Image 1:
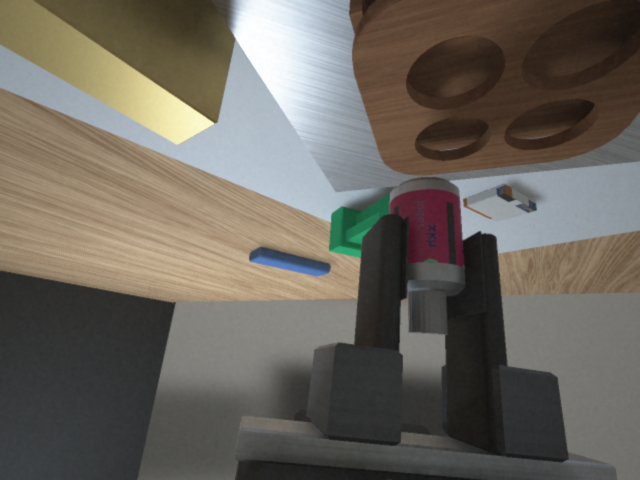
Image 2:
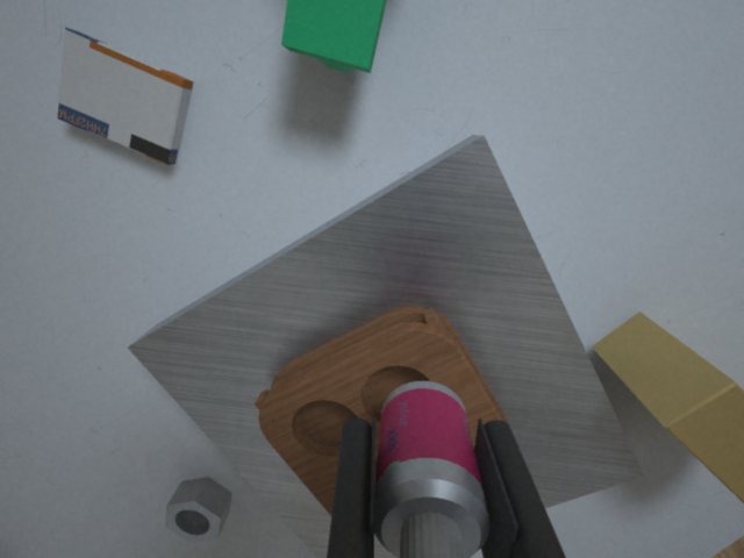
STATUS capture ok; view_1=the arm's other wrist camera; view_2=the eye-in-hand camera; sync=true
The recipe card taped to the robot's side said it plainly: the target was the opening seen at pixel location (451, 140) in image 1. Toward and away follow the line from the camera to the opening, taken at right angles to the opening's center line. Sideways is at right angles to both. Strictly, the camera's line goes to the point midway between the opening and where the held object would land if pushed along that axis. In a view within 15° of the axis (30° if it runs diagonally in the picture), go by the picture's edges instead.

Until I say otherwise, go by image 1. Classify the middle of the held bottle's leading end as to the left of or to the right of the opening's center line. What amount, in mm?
9.5 mm left
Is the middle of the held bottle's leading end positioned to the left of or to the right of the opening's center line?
Left
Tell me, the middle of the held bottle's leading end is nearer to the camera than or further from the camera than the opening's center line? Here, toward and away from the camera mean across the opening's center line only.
Further
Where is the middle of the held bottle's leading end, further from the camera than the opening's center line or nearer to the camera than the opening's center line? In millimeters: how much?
3.2 mm further
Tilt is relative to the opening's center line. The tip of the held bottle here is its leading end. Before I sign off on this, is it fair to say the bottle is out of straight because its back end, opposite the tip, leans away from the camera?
Yes
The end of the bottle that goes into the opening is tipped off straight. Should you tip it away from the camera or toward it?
away
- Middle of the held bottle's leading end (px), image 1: (423, 189)
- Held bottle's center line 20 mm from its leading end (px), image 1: (425, 246)
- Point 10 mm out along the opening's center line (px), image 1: (453, 167)
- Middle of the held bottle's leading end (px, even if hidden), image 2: (423, 412)
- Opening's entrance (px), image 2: (398, 397)
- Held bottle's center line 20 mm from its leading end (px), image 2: (426, 471)
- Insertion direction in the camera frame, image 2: [0.07, -0.36, 0.93]
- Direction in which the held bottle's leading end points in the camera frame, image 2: [0.09, -0.32, 0.94]
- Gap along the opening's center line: 15.3 mm
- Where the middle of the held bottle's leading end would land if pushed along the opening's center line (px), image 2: (420, 377)
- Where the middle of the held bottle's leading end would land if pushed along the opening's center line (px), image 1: (422, 150)
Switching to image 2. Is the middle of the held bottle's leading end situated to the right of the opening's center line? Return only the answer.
Yes
